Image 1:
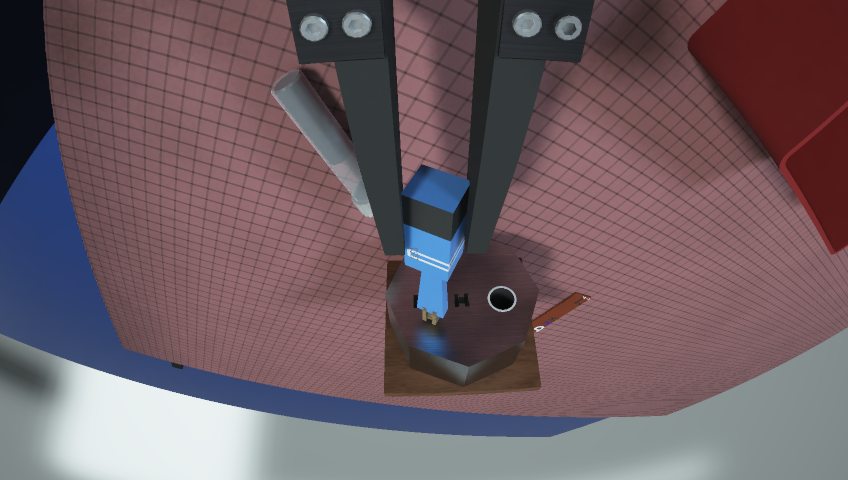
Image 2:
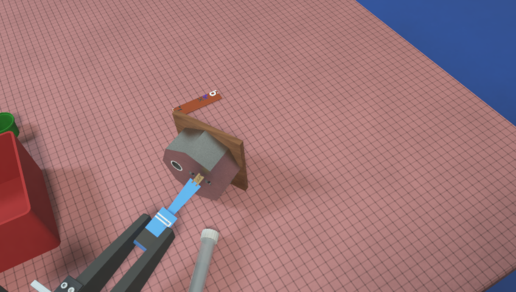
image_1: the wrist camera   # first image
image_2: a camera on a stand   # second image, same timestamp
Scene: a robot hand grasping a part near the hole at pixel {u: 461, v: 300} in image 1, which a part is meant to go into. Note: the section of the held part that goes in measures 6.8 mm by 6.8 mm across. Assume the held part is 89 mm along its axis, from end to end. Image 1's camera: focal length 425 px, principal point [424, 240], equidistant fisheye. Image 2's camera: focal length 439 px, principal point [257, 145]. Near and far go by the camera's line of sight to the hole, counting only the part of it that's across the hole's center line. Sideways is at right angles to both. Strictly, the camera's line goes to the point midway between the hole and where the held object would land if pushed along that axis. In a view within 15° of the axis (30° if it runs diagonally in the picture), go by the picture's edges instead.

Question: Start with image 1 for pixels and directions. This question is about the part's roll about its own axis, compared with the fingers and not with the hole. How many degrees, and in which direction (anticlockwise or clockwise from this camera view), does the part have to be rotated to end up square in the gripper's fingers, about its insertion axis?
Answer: 26.9°, anticlockwise

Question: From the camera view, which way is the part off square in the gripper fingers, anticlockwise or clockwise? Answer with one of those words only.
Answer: clockwise

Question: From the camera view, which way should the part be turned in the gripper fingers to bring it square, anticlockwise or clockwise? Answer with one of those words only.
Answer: anticlockwise

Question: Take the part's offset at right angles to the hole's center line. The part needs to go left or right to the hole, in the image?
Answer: Right

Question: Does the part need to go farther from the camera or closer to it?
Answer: Farther from the camera, by 12.0 mm.

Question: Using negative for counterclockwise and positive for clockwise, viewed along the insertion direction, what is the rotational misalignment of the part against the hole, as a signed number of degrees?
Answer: +26.9°

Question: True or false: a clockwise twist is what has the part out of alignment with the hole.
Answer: True

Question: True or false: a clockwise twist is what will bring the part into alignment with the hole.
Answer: False
